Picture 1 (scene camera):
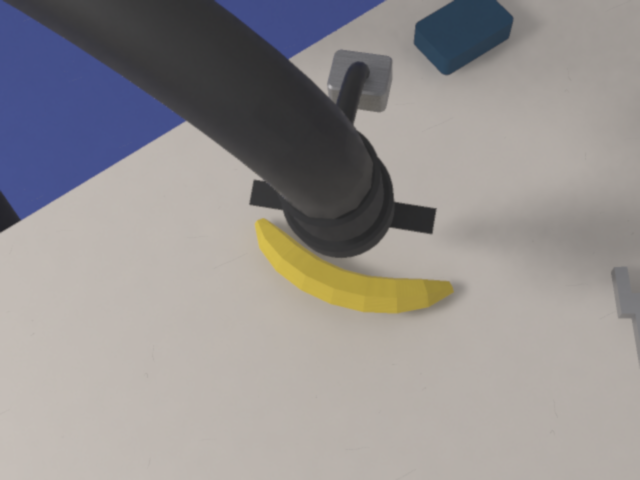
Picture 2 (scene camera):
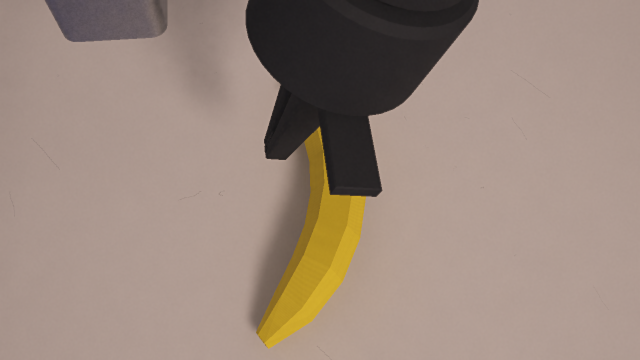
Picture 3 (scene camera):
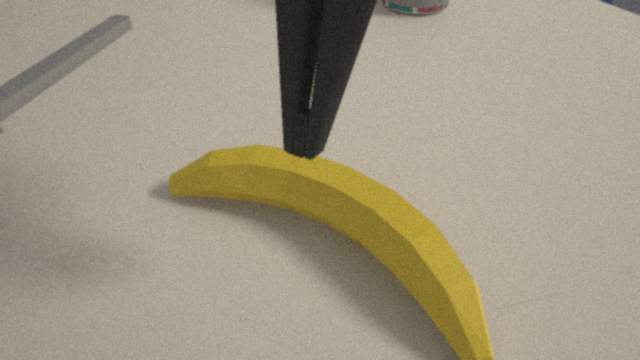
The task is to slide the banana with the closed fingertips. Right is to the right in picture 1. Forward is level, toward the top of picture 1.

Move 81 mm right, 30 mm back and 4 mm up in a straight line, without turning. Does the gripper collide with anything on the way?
No
